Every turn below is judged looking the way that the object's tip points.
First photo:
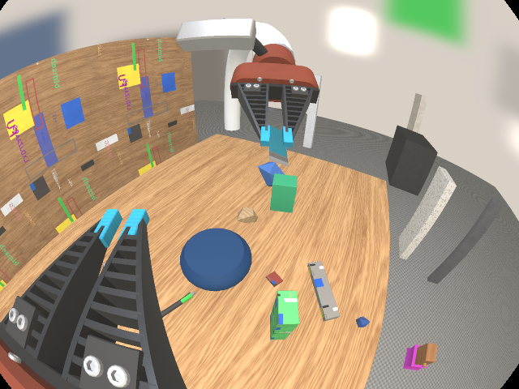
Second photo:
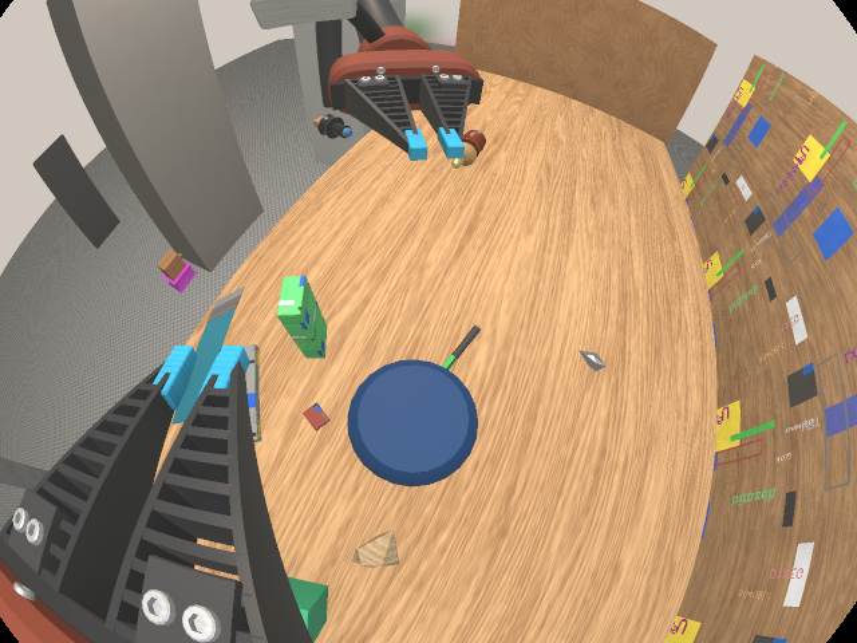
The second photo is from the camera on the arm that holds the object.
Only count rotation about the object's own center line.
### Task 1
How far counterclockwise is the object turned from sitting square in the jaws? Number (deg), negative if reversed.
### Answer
23

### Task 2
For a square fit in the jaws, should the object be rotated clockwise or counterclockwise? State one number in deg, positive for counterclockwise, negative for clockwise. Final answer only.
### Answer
-23

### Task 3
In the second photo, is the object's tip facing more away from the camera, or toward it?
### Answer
away
